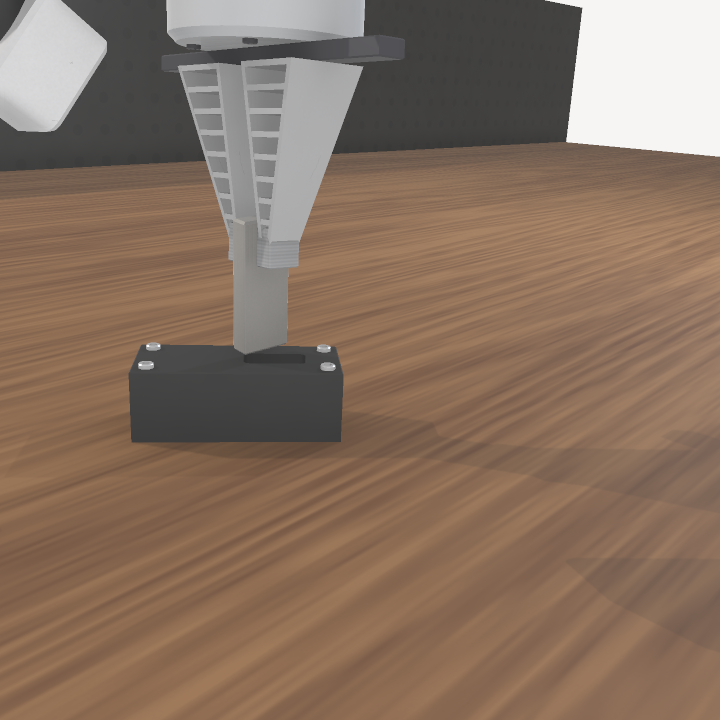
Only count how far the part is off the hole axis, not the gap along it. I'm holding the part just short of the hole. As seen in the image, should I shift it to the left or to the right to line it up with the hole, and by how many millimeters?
To the right, 5.5 mm
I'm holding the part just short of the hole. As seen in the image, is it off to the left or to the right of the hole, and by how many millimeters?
To the left, 5.5 mm
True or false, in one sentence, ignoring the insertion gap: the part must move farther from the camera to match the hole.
False, it must not move farther from the camera.
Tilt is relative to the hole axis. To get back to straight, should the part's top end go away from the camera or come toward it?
Away
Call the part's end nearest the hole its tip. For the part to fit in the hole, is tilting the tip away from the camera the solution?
No
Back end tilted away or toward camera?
toward
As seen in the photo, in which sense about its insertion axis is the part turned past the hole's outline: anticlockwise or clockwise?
anticlockwise
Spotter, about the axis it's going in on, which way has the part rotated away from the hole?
Counterclockwise
